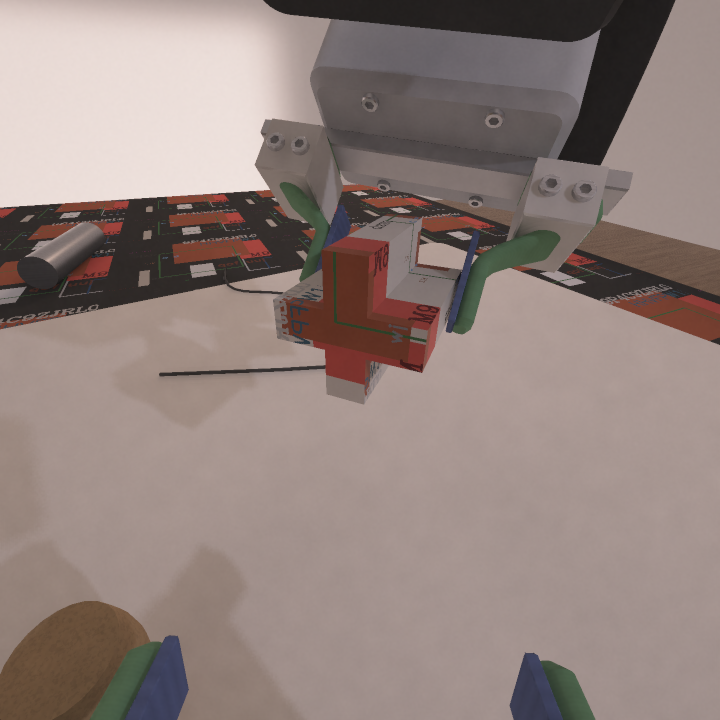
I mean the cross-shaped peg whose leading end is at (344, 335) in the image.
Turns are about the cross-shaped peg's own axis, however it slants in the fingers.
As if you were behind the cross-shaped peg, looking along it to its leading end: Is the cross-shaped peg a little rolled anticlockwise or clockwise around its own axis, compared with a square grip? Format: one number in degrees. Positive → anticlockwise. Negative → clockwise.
-5

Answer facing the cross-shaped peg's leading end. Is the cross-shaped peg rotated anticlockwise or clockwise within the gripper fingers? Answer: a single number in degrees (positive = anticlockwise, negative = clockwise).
5

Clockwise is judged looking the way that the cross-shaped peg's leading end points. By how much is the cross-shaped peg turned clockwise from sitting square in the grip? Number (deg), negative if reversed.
5

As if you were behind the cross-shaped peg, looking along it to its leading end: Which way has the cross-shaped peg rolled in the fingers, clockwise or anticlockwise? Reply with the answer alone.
Clockwise
